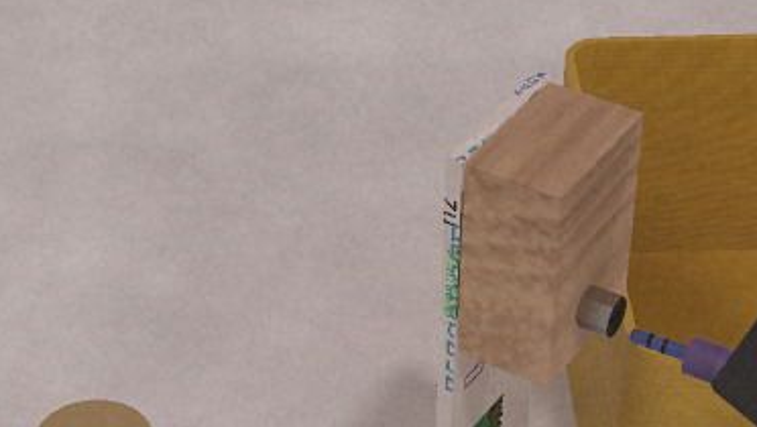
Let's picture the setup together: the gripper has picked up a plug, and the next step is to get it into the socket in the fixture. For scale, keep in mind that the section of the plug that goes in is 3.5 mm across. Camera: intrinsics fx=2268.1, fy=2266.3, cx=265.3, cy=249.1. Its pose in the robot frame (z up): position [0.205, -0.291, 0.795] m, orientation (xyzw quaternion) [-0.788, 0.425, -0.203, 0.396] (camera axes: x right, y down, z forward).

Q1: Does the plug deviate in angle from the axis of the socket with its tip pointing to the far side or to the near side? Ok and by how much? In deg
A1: near side, 1°
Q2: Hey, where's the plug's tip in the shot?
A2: (632, 334)
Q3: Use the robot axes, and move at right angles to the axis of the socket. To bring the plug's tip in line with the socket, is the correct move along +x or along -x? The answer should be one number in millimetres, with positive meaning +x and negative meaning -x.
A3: -0.4
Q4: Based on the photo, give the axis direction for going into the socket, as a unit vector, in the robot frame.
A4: [0.00, 1.00, 0.00]
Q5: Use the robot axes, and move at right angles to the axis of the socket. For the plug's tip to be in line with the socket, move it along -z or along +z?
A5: +z
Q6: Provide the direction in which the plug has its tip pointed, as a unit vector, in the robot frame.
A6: [-0.03, 1.00, 0.00]
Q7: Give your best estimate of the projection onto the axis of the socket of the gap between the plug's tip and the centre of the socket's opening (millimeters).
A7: 3.9 mm
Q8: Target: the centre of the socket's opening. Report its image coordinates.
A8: (616, 317)
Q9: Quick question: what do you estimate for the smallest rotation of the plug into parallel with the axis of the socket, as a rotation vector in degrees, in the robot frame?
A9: [0, 0, -2]
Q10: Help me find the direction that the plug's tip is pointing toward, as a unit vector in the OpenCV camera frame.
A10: [-0.85, -0.31, 0.43]
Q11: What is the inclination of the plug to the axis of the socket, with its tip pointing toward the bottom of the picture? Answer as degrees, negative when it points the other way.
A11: 1
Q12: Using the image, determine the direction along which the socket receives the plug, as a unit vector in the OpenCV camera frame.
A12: [-0.83, -0.33, 0.45]
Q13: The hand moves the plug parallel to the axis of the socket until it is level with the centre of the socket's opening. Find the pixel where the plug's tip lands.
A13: (616, 328)
